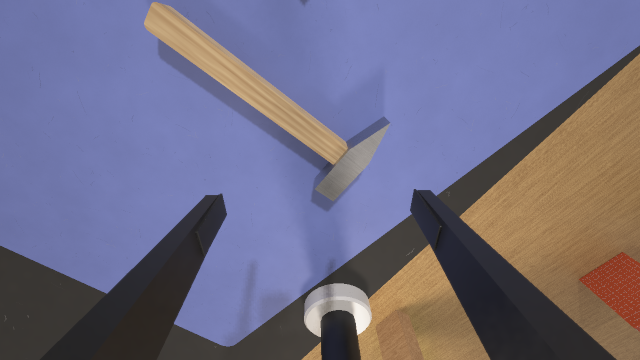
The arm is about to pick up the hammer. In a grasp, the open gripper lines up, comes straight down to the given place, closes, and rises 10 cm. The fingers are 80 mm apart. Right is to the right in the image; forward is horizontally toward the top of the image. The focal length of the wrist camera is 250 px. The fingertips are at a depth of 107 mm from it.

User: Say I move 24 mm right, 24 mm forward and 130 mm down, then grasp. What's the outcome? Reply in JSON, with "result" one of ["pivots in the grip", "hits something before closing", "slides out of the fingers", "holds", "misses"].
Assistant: {"result": "hits something before closing"}
